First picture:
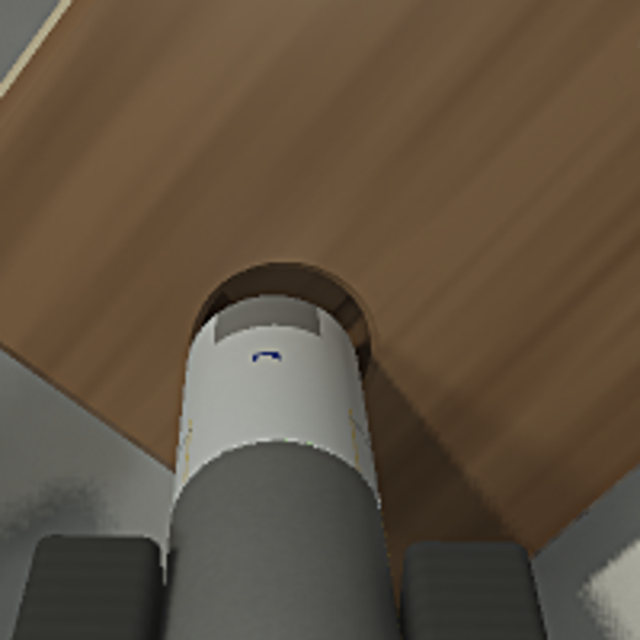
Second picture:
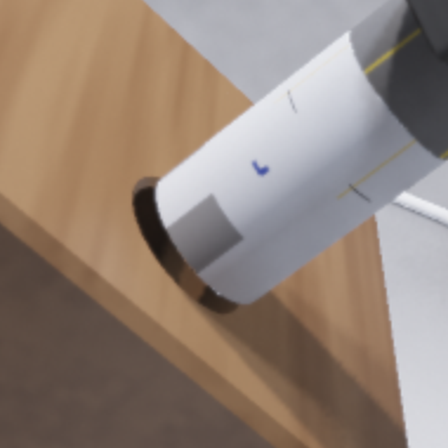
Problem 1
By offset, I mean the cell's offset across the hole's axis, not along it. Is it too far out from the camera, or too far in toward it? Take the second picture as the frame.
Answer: Too far in toward the camera, 2 mm.
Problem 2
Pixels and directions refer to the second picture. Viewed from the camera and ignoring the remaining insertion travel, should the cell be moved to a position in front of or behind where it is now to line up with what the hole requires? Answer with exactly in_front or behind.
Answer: behind
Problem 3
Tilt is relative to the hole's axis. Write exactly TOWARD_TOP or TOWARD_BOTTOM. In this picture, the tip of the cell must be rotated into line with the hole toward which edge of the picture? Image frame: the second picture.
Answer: TOWARD_BOTTOM
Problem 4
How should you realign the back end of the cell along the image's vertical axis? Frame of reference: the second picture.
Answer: Tilt it up
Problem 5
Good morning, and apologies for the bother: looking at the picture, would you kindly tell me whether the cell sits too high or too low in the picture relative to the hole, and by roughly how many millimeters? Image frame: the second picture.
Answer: Too low, by 1 mm
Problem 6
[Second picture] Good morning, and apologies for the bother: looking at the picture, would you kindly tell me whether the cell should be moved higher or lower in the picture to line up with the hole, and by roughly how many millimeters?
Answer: Higher, by 1 mm
